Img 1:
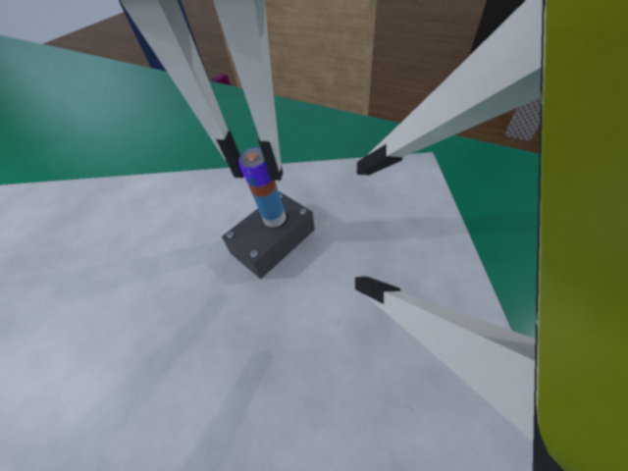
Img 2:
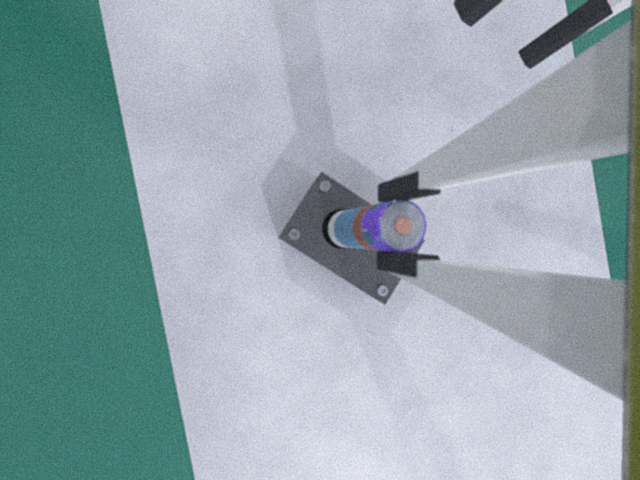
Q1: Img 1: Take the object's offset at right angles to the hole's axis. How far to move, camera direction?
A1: 2 mm away from the camera.
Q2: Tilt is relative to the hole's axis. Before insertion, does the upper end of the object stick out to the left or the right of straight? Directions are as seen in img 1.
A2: left
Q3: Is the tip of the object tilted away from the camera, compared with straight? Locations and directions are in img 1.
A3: Yes
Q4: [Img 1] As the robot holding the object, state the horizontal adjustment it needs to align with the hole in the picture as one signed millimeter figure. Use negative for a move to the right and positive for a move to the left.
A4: -1 mm
